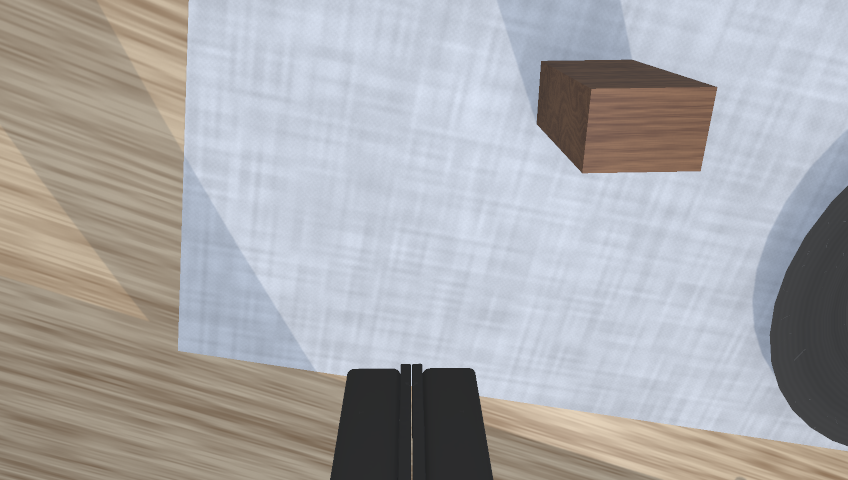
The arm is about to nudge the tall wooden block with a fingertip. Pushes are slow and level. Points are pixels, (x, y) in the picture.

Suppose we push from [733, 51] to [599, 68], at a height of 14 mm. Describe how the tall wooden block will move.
It slides, and turns counterclockwise by about 40° (seen from above).
